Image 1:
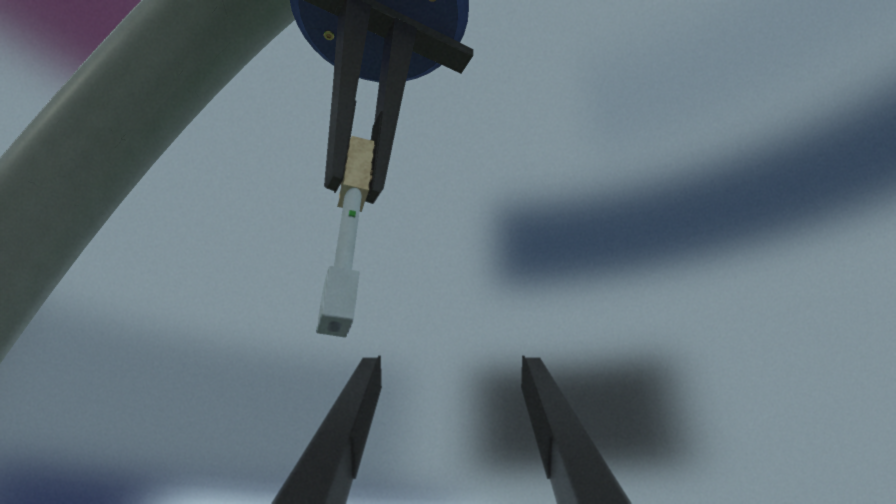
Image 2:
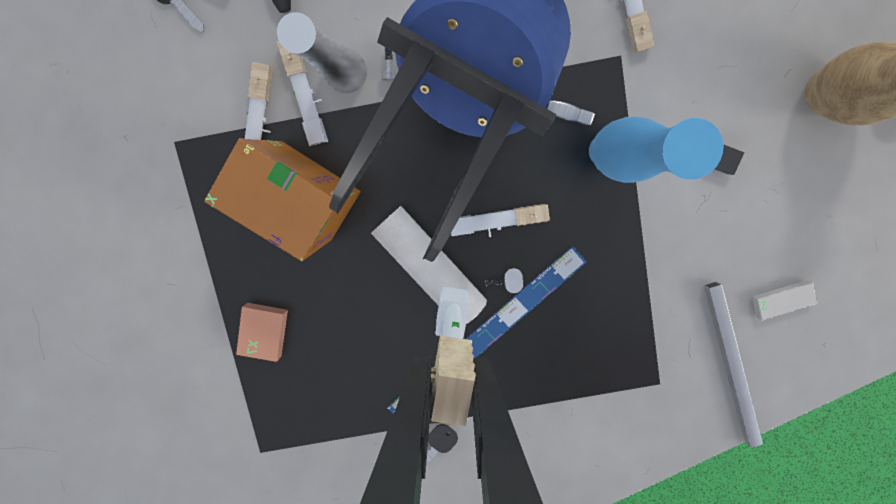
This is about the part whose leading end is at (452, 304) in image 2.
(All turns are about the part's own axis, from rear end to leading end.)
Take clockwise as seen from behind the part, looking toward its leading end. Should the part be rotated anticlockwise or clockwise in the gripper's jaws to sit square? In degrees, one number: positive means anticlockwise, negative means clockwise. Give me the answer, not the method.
9.4

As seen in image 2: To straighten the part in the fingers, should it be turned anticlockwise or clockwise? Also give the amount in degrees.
anticlockwise, 9.4 degrees
